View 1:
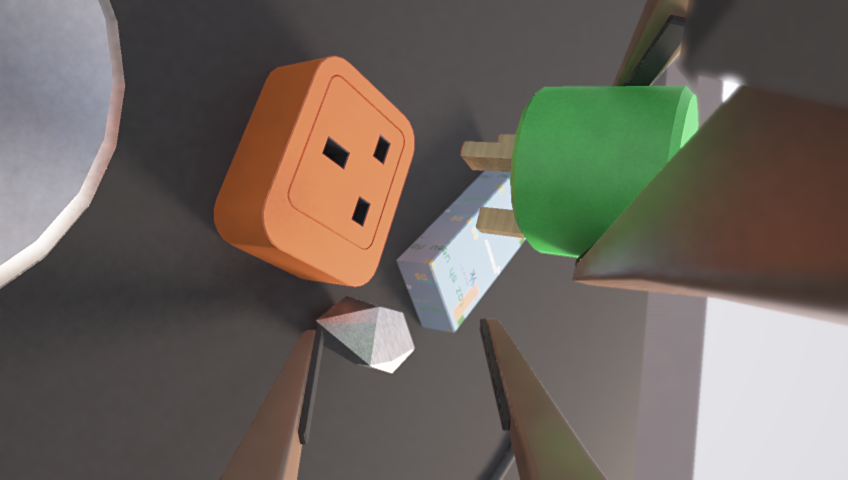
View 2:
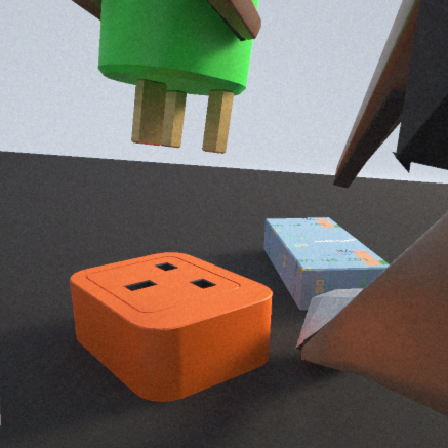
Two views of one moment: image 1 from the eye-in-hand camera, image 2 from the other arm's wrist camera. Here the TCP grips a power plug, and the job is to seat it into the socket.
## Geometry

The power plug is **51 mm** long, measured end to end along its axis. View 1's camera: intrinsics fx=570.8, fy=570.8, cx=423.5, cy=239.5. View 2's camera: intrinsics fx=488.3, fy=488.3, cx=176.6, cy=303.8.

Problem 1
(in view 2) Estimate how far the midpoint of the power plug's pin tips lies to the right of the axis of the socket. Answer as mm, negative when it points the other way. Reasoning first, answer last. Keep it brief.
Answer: Tip at [166, 146], socket at [160, 280]
Gap along the axis ≈ 42.2 mm
Pushed straight in, it lands at [170, 277]
Its miss has a component of 10.7 px right
Scale that way ≈ 2.98 px/mm
Offset = 10.7 / 2.98 = 3.6 mm
=> 3.6
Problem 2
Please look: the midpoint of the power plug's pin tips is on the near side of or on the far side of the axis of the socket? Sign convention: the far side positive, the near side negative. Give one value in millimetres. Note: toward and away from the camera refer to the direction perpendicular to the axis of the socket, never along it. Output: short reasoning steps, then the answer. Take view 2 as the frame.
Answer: View 2: tip at [166, 146], socket at [160, 280]
View 1: tip at [477, 168], socket at [352, 165]
Let g be the gap along the axis, d the offset away from view 2's camera, and s the offset to the right in view 2
s ≈ 3.6 mm
In view 2 it looks 40.5 mm out along the axis: 0.94 g + 0.34 d = 40.5
In view 1 it looks 2.1 mm across the axis (down is positive): -0.46 d + 0.89 s = 2.1
Solving: g = 42.2 mm, d = 2.4 mm
=> 2.4
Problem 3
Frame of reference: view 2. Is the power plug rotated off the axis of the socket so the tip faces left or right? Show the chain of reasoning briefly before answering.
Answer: Tip at [166, 146]
30 mm back along its center line: [177, 37]
If it were straight, that would be at [163, 34]
The difference has a component of 15.0 px right
At about 3.53 px/mm, that's 15.0 / 3.53 = 4.2 mm
Its rear end leans asin(4.2 / 30) = 8° that way, so its tip points left
=> left
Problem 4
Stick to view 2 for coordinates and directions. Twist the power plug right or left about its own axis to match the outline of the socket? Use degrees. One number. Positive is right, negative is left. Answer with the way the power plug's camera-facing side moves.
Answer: -3
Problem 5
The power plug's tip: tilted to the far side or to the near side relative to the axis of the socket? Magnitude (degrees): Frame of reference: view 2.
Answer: 4 degrees to the near side
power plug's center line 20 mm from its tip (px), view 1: [550, 173]
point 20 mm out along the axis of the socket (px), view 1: [403, 163]
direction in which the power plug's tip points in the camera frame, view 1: [-0.87, -0.12, 0.48]
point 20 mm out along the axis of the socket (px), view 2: [157, 221]
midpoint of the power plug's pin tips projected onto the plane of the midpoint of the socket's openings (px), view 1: [361, 171]
